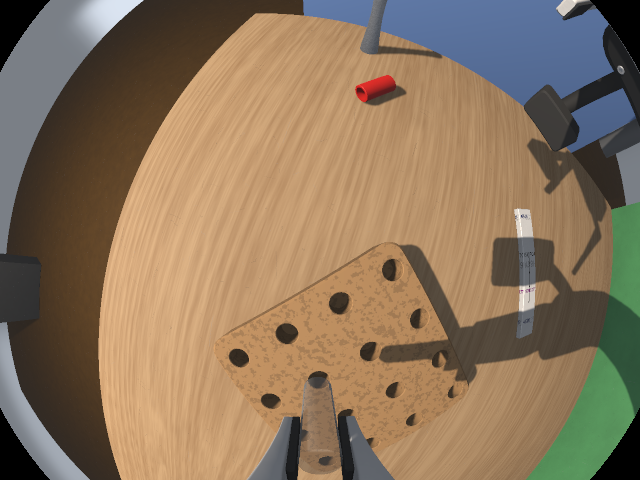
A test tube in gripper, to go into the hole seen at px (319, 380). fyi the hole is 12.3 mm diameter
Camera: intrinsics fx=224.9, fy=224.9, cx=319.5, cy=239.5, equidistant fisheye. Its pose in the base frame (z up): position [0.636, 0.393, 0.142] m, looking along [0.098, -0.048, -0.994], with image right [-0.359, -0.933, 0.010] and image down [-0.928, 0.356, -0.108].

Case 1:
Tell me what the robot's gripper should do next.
Shift the test tube 0.9 mm to the right and 17.6 mm away from the viewer. Then slide it straight in.

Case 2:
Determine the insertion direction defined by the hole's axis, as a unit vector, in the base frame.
[0.00, 0.00, -1.00]

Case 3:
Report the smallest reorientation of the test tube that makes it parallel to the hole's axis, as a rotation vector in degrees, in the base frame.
[-1, -1, 0]

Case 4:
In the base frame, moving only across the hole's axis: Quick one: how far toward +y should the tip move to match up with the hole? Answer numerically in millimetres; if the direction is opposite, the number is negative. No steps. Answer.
5.4

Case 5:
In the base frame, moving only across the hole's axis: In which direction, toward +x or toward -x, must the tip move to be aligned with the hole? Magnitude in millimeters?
16.7 mm -x
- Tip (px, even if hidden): [317, 387]
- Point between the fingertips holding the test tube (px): [319, 424]
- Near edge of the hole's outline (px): [319, 371]
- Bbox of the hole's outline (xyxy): [308, 371, 330, 388]
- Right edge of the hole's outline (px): [330, 380]
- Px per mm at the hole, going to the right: 1.7
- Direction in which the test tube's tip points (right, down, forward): [-0.02, 0.13, 0.99]
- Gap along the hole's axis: 36.8 mm
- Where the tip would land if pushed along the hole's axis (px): [317, 353]
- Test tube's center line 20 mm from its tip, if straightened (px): [317, 416]
